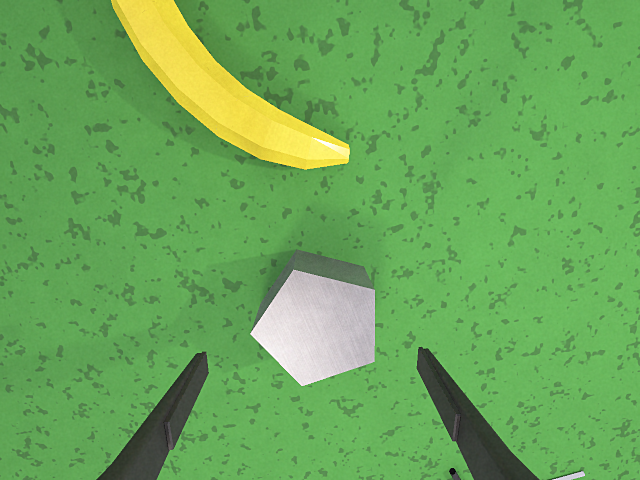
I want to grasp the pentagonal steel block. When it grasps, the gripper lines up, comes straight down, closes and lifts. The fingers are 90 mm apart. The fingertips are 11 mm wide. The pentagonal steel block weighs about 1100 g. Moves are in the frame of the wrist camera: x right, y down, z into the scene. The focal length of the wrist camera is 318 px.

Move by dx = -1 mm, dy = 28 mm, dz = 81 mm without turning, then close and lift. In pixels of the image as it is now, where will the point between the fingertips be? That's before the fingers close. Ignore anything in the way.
[314, 355]

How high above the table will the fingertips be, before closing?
11 mm

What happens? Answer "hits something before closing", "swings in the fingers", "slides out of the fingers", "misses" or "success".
slides out of the fingers

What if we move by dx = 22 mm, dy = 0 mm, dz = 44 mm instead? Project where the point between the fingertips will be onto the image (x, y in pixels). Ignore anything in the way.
[353, 330]

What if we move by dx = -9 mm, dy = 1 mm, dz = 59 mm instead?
[301, 325]

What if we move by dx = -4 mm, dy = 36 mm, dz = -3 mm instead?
[303, 446]

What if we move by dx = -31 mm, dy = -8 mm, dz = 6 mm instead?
[244, 336]
